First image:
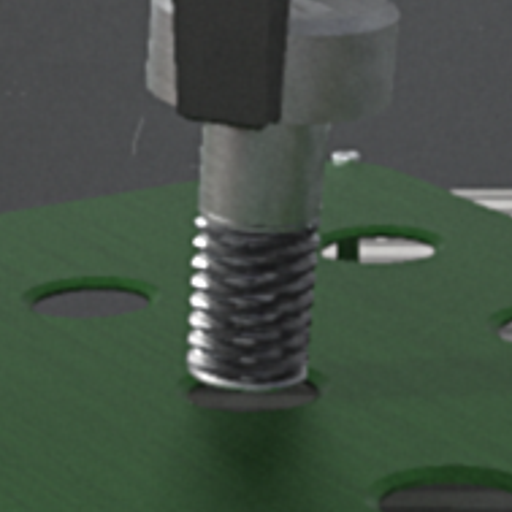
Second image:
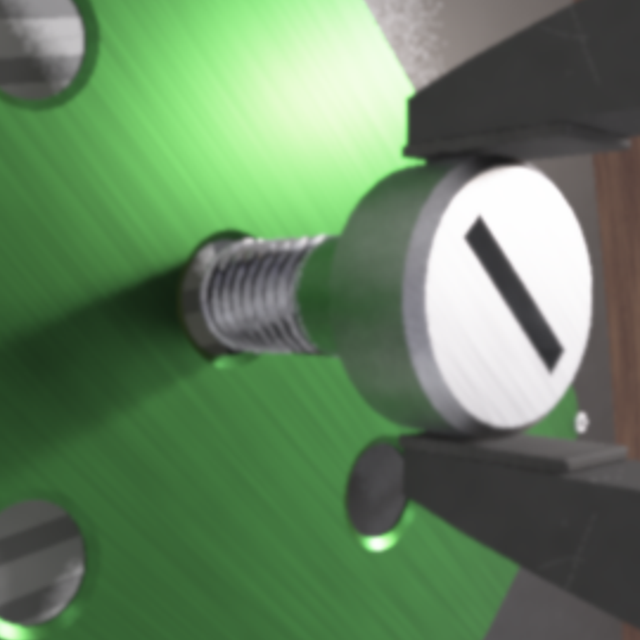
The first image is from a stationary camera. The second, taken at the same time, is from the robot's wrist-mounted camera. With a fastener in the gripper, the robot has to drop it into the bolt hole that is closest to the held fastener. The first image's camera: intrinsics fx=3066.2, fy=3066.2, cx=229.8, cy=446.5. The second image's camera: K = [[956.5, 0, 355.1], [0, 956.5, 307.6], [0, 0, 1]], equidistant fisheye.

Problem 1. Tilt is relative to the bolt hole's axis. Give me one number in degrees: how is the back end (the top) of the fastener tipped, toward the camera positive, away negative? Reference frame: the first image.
+2°
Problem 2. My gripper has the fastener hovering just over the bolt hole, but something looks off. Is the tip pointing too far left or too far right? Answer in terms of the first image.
Too far left.
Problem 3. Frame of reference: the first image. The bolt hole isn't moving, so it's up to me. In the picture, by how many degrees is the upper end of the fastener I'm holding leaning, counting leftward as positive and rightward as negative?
-6°
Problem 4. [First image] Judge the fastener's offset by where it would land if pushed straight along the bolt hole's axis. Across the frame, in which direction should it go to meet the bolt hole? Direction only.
right
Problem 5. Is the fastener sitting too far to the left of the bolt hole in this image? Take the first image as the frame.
Yes
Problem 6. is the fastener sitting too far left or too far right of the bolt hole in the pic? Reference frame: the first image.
too far left
